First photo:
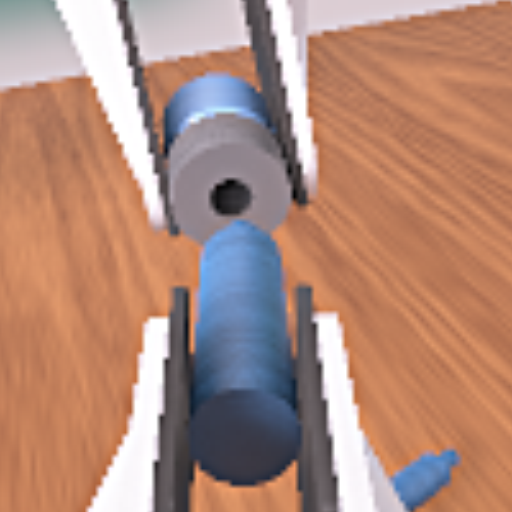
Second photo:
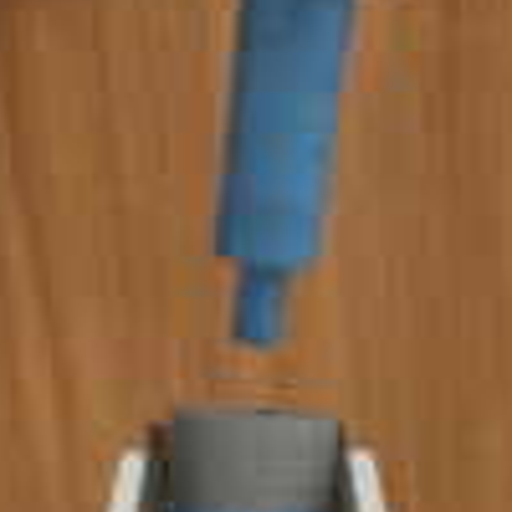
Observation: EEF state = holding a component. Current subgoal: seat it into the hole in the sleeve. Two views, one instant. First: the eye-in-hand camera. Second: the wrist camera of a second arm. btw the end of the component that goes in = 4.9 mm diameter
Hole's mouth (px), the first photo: [231, 198]
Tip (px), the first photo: [240, 236]
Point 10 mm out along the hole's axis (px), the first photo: [238, 236]
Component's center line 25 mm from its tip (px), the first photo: [242, 321]
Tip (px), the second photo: [254, 343]
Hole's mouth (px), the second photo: [253, 411]
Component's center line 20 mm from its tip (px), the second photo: [280, 138]
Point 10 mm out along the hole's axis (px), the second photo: [258, 309]
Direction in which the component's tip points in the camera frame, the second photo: [-0.12, 0.96, 0.27]
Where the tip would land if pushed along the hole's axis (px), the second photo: [250, 409]
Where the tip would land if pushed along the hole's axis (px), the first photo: [235, 211]

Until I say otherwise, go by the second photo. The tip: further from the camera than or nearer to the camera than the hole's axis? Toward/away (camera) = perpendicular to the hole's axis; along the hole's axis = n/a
Further

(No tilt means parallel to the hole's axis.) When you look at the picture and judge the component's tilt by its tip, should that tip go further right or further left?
The tip should go further right.

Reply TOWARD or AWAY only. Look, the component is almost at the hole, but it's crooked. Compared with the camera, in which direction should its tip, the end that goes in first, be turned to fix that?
TOWARD

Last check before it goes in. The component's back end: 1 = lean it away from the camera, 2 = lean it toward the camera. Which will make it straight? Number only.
1

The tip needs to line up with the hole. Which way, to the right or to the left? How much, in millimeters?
0.3 mm right
